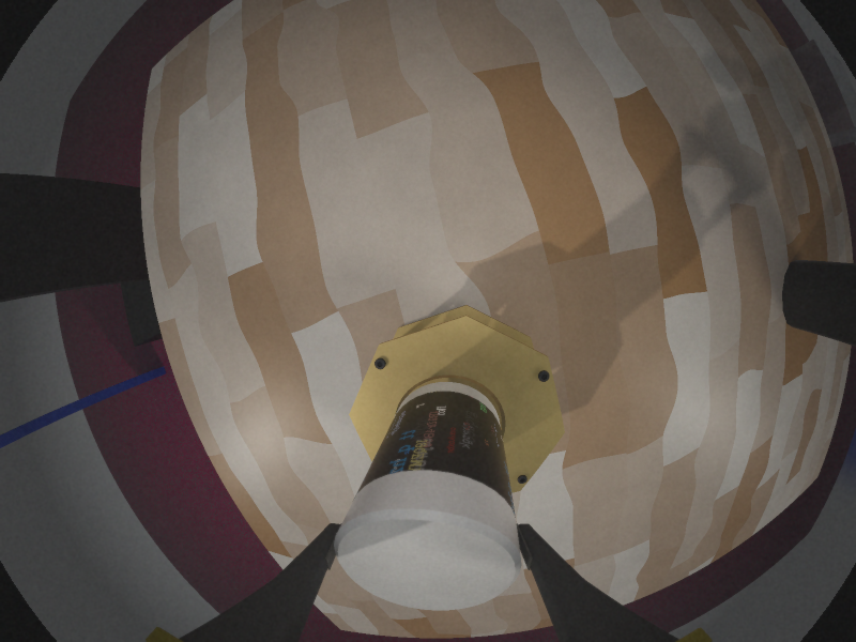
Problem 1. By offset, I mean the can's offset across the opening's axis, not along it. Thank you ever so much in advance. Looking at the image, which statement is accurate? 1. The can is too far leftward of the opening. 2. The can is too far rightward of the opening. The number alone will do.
1
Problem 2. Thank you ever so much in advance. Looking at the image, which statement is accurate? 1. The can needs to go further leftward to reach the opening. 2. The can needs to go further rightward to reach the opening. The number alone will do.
2
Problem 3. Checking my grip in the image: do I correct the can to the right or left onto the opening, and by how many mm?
Right, 1.2 mm
